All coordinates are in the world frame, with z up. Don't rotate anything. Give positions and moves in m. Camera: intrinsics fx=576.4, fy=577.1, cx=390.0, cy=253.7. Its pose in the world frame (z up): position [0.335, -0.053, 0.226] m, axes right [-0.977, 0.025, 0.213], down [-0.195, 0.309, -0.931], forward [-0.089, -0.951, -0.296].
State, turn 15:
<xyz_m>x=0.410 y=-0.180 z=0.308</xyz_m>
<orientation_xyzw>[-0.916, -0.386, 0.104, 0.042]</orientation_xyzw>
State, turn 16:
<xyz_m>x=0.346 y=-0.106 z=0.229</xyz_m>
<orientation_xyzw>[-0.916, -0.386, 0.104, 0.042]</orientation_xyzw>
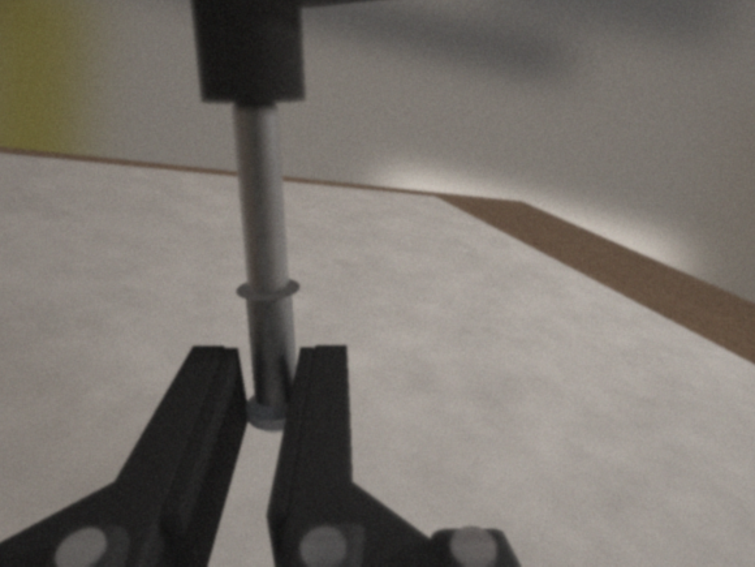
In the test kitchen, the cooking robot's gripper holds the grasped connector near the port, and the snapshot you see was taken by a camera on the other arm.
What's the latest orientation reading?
[-0.916, -0.386, 0.104, 0.042]
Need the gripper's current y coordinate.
-0.106 m
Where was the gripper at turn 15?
x=0.410 y=-0.180 z=0.308
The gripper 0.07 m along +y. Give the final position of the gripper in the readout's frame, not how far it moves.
x=0.346 y=-0.036 z=0.229
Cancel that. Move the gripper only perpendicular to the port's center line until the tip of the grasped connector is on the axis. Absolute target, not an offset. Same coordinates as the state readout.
x=0.352 y=-0.137 z=0.228
